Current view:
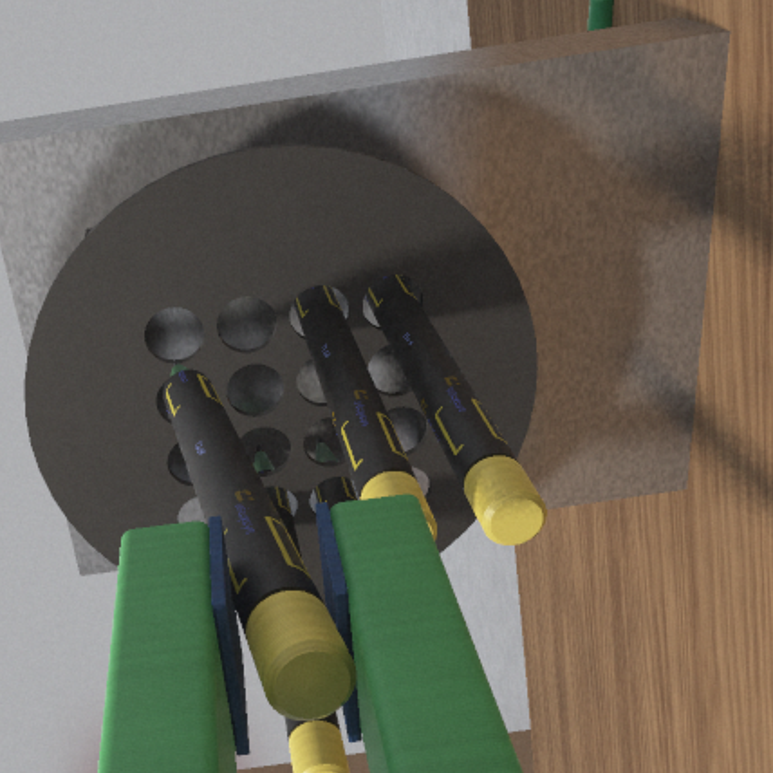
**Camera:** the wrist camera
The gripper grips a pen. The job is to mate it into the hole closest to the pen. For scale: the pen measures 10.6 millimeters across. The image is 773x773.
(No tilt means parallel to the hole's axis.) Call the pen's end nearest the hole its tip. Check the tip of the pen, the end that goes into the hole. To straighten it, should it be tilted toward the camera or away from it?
Toward the camera
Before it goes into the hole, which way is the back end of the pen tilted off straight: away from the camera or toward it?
The back end is tilted 8.4° toward the camera.
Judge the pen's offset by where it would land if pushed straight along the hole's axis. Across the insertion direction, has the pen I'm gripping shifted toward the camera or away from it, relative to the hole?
It has shifted toward the camera.
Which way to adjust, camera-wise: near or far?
Far.
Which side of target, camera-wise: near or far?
Near.
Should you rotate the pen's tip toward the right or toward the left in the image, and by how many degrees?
Toward the right, 5.6°
